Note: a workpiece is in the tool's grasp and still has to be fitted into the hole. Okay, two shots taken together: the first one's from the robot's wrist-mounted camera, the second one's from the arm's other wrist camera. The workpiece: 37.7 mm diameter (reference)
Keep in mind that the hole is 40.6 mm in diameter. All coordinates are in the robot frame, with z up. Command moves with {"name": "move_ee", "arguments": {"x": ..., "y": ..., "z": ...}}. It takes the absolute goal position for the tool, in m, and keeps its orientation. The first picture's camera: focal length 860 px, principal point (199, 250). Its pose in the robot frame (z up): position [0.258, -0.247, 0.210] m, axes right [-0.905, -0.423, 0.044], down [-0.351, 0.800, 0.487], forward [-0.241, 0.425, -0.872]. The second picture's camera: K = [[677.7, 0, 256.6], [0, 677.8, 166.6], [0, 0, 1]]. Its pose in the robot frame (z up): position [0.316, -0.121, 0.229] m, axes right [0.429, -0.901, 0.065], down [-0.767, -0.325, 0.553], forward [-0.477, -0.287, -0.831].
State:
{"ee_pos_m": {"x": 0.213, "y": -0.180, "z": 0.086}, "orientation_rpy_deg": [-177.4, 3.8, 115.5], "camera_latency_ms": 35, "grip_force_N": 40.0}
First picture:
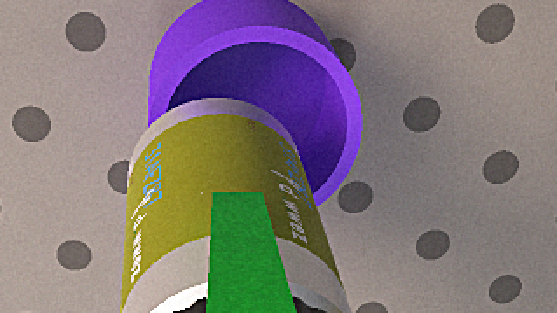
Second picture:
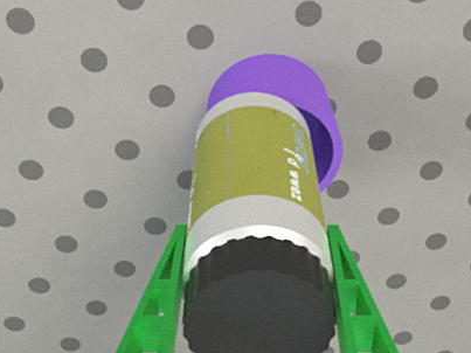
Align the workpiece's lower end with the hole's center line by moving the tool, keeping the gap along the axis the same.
{"name": "move_ee", "arguments": {"x": 0.208, "y": -0.191, "z": 0.086}}
